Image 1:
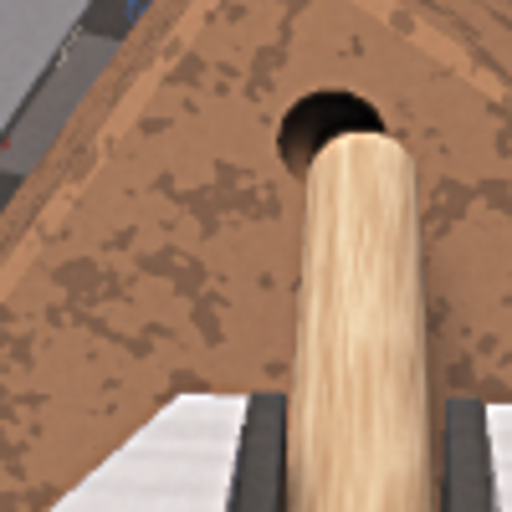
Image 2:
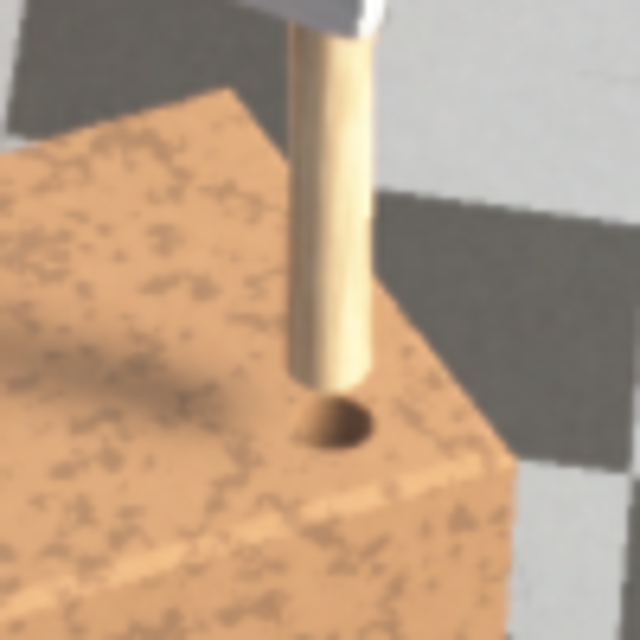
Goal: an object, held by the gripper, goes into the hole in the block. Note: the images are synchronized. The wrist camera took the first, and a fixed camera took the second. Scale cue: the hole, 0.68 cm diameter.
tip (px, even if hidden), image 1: [363, 180]
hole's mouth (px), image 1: [332, 141]
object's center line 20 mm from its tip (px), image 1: [362, 330]
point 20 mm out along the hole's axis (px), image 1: [322, 270]
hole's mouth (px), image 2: [333, 423]
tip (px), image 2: [326, 370]
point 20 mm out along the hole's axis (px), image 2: [341, 230]
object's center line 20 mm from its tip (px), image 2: [328, 174]
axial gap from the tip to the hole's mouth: 7.1 mm
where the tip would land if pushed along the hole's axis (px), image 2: [323, 438]
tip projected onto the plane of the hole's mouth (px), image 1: [365, 138]
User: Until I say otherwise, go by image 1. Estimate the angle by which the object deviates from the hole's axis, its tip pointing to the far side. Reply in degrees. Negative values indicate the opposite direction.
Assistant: -1.0
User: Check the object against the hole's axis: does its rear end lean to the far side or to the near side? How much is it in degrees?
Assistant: 1.0 deg to the far side
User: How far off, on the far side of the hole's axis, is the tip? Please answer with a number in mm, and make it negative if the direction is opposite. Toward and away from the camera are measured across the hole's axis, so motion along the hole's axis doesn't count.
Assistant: -0.3
